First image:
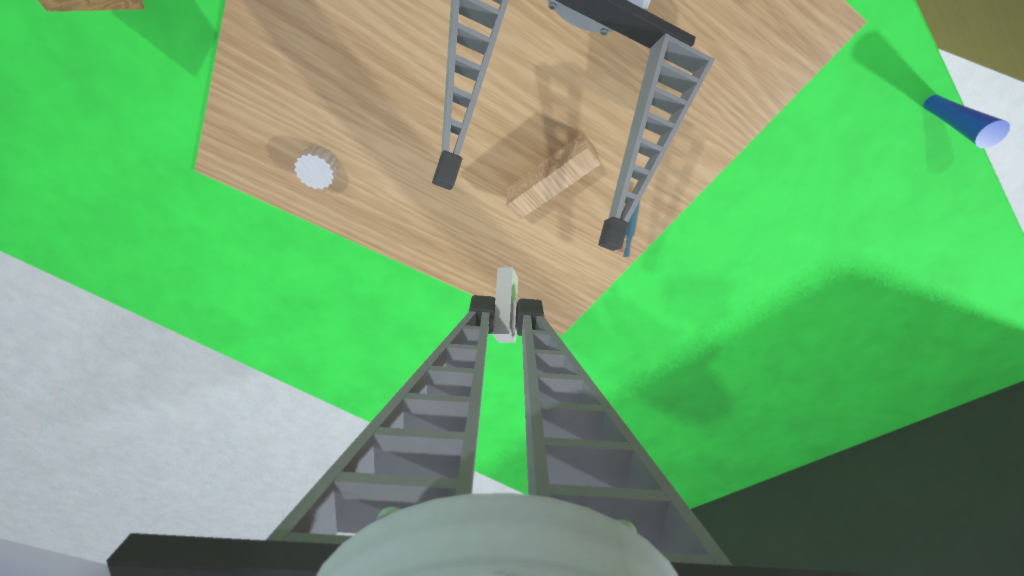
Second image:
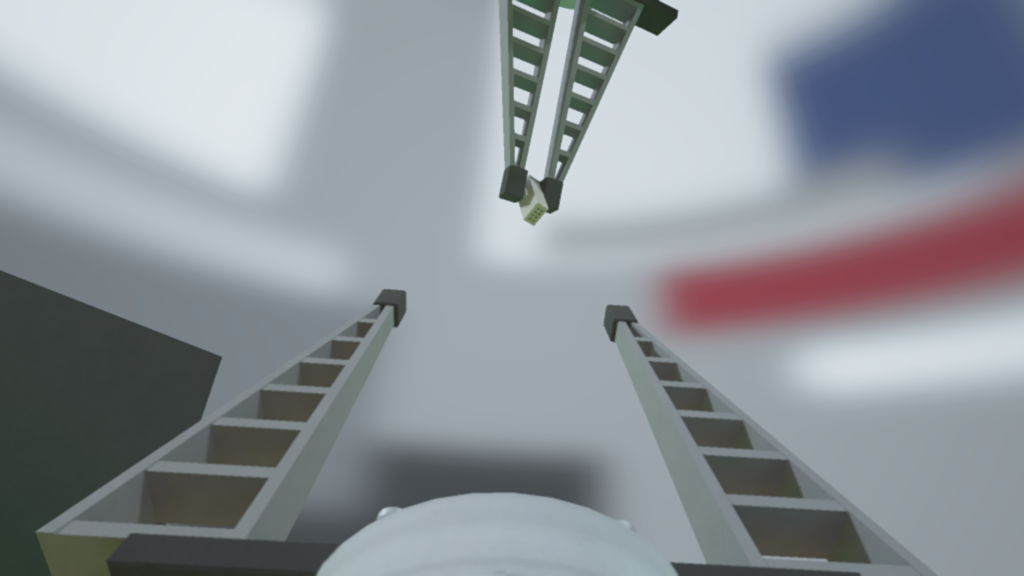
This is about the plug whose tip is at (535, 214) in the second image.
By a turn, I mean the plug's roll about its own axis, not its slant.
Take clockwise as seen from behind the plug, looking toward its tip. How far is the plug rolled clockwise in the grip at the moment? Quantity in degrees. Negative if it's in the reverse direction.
-14.9
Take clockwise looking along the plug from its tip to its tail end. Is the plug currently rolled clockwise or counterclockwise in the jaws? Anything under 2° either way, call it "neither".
Clockwise
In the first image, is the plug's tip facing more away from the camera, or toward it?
Away
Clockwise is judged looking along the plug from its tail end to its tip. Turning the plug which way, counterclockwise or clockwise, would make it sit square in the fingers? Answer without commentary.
Clockwise
